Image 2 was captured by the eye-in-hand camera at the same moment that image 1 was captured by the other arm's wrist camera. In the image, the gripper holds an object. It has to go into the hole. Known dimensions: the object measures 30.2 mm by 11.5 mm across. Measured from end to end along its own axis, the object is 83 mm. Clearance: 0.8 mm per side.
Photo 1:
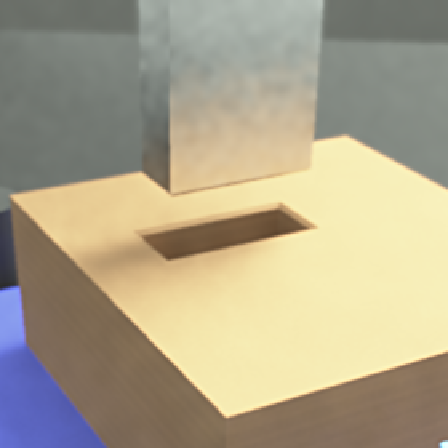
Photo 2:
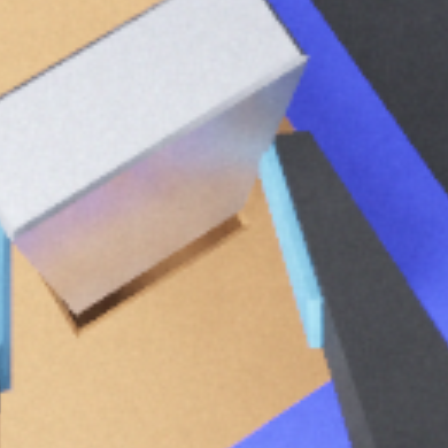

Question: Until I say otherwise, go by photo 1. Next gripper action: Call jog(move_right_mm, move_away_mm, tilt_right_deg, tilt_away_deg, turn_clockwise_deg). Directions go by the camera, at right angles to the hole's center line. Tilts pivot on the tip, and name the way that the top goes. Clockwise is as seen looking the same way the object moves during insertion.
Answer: jog(0.1, 0.3, 0, 0, 0)

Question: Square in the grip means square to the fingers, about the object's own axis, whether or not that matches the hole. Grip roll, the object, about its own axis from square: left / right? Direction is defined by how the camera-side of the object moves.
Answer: Right
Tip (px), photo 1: (228,173)
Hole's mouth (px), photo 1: (227,229)
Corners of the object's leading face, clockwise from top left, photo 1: (147,177), (278,153), (306,170), (171,196)
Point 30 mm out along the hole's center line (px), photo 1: (231,75)
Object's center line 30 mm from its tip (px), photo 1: (232,8)
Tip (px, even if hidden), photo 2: (140,230)
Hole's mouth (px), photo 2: (141,242)
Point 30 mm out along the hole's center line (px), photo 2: (138,213)
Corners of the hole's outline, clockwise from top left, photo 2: (37,260), (200,158), (243,224), (78,329)
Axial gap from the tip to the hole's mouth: 11.5 mm
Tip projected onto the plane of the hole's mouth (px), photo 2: (141,240)
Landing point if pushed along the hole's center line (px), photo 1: (226,230)
